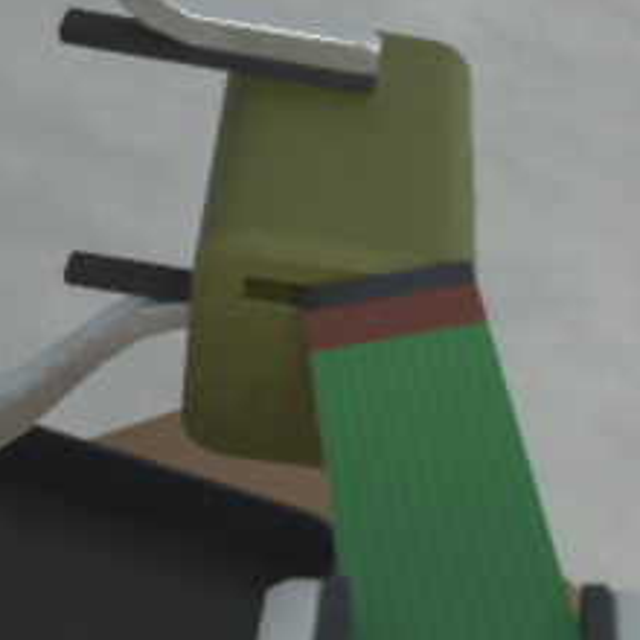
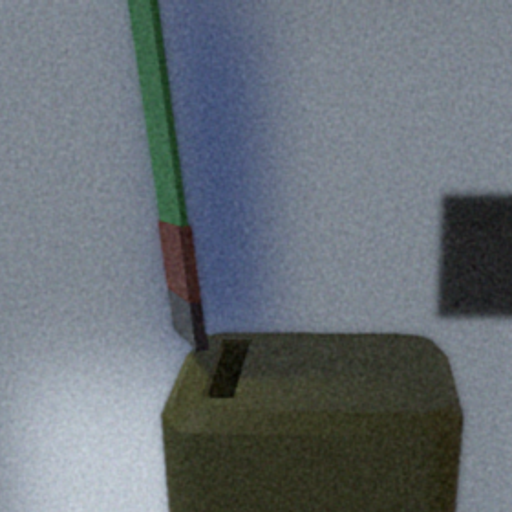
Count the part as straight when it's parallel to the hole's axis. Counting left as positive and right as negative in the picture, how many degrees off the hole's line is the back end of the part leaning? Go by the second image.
5°
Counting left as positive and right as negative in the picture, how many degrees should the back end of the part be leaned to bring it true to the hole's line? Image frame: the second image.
-5°
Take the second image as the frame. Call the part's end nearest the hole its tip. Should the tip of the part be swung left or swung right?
It should be swung left.
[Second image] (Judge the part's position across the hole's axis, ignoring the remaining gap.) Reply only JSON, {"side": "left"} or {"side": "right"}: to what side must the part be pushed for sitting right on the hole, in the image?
{"side": "right"}
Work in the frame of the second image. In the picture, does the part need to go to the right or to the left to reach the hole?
It needs to go to the right.
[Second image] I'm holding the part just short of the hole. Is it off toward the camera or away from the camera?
It's off away from the camera.
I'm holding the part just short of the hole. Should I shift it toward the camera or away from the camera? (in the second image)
I should shift it toward the camera.
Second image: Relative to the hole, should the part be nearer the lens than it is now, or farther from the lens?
Nearer
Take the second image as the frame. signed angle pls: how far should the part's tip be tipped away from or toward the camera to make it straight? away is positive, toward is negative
+7°
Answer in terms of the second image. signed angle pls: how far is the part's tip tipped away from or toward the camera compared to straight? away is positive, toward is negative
-7°
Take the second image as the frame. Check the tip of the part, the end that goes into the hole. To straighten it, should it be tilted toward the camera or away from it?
Away from it
